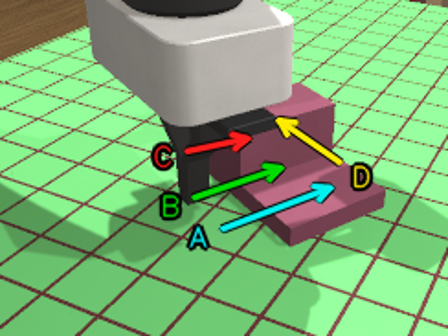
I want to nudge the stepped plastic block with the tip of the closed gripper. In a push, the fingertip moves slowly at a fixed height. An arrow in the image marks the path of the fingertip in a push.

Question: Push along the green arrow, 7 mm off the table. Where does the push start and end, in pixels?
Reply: From (194, 197) to (280, 168)

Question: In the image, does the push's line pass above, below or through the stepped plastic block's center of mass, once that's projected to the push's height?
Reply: Through it

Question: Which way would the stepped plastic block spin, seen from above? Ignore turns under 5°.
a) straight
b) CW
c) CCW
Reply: a
